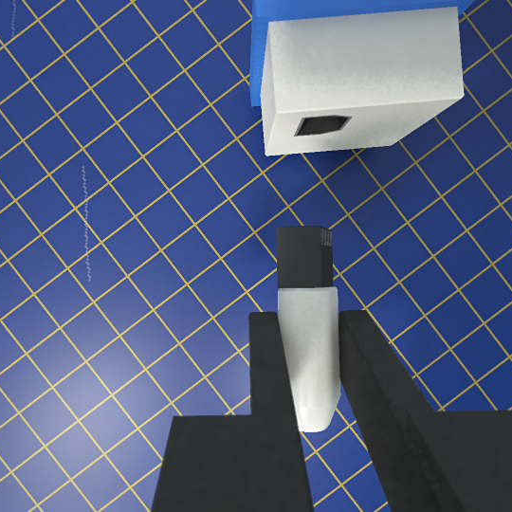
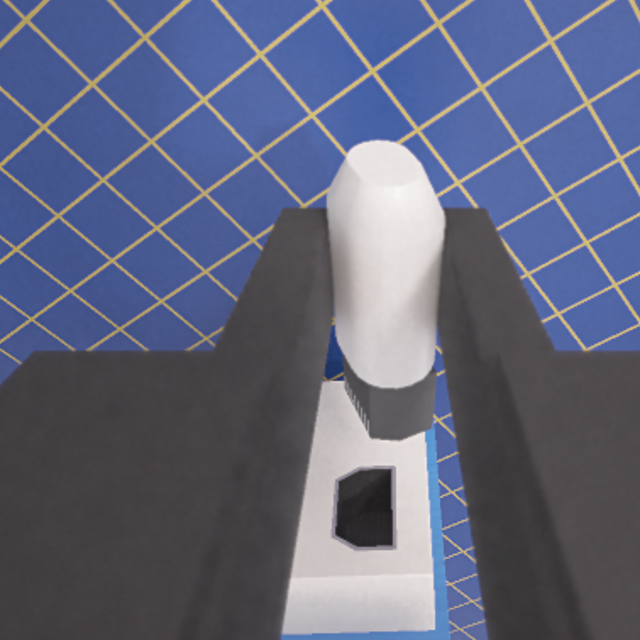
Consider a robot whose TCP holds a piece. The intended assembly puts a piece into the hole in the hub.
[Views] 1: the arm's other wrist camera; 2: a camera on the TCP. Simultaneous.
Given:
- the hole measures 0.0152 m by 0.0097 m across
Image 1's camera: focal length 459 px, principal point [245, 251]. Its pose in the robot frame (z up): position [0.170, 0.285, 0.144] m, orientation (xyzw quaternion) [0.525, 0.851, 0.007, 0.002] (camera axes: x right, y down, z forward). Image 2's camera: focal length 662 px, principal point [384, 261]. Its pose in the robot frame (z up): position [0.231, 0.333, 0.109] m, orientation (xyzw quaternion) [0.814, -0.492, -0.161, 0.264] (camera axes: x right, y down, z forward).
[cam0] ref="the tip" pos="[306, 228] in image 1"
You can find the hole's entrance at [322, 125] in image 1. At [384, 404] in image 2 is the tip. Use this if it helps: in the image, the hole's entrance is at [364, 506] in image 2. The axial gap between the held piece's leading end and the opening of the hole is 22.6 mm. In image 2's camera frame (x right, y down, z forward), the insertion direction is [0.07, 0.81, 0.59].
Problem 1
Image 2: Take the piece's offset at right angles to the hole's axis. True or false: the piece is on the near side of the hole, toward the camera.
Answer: False
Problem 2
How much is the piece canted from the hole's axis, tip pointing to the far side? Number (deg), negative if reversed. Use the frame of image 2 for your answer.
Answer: 5
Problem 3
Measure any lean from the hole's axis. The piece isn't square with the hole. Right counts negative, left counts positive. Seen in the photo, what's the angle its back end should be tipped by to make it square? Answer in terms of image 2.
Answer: 3°
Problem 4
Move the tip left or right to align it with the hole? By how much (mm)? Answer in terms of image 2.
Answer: left, 5 mm
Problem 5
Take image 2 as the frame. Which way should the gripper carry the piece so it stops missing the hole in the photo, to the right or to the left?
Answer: It should carry it to the left.
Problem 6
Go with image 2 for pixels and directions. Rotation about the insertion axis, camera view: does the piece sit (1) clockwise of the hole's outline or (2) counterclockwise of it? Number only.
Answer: 2
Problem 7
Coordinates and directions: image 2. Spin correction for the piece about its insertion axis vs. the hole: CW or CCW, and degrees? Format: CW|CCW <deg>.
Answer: CW 25
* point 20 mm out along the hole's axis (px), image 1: [329, 215]
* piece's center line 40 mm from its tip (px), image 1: [311, 406]
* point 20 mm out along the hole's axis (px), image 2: [353, 430]
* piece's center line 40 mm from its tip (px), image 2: [384, 192]
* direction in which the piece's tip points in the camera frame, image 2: [0.00, 0.76, 0.65]
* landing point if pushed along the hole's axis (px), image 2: [392, 491]
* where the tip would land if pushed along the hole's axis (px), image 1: [298, 130]
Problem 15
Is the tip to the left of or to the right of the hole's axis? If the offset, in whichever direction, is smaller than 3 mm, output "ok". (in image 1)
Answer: left
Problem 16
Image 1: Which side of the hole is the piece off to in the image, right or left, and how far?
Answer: Left, 5 mm
